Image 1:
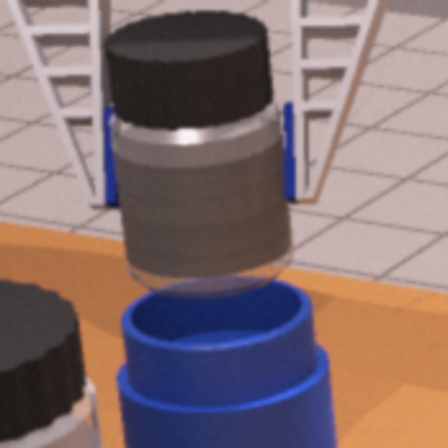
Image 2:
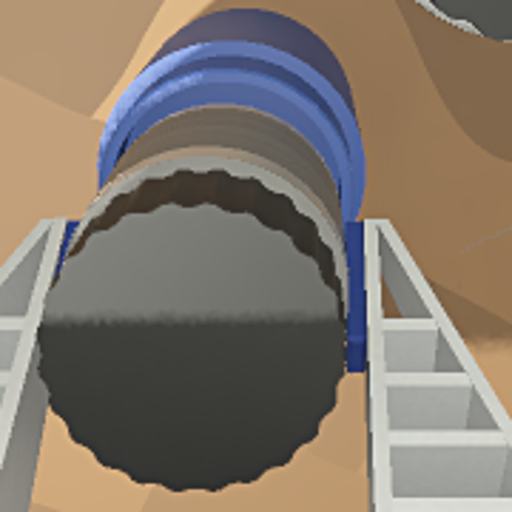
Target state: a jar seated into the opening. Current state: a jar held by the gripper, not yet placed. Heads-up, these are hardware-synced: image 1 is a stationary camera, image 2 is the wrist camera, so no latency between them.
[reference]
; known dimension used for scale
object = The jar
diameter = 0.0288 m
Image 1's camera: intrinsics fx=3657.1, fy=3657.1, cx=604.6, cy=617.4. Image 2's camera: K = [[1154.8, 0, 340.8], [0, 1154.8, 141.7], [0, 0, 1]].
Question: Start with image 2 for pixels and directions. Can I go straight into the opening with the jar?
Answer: Yes. It's lined up and straight, so push it straight in.
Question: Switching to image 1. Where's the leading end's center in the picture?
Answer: [211, 271]
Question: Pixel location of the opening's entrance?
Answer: [216, 310]
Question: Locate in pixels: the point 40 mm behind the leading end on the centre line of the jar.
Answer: [187, 49]
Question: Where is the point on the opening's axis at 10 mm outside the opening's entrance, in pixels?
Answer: [210, 256]
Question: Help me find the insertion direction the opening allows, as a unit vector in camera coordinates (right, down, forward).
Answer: [0.05, 0.89, 0.46]
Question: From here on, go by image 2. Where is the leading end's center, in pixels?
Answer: [224, 214]
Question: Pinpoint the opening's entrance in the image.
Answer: [226, 195]
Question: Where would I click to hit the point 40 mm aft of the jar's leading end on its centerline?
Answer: [194, 341]
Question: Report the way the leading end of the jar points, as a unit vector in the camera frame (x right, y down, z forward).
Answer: [-0.03, -0.23, 0.97]
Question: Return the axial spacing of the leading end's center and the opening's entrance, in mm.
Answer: 7.0 mm
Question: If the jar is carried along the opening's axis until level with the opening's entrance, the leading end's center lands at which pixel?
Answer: [228, 198]
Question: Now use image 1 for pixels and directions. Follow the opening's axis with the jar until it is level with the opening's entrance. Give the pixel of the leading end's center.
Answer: [215, 309]
